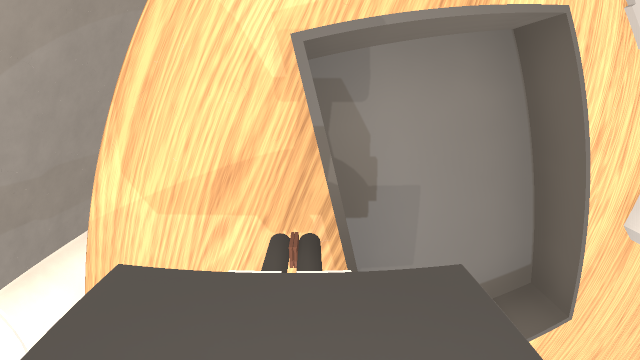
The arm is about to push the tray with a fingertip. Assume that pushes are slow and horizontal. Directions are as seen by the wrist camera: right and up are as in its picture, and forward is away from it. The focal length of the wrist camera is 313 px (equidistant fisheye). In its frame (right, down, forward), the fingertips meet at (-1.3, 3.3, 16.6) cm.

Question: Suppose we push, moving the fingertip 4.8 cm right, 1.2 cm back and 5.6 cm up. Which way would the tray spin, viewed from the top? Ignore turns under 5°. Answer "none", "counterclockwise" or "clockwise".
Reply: clockwise

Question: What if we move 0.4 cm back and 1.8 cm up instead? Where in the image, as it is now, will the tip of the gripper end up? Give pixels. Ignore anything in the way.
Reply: (294, 209)

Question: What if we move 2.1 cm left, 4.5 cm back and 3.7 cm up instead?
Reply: (232, 170)
